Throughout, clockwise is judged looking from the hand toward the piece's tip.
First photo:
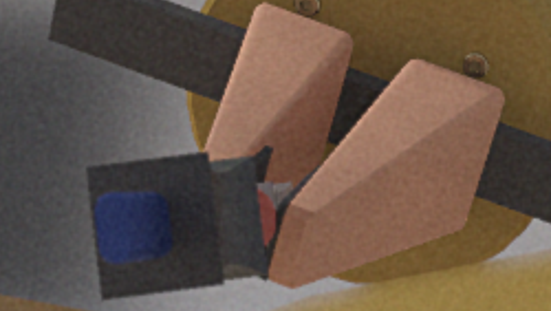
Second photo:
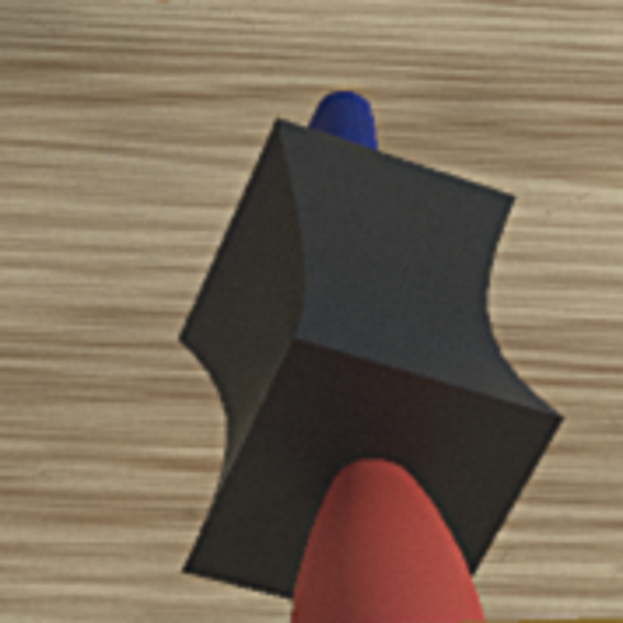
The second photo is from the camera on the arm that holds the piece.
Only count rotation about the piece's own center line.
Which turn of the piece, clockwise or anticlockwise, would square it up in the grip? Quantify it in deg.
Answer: 27 deg anticlockwise
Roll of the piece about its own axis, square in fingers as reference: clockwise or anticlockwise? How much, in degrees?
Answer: 27 deg clockwise
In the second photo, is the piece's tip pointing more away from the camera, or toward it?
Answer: away
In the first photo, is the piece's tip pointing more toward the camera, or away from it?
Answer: toward
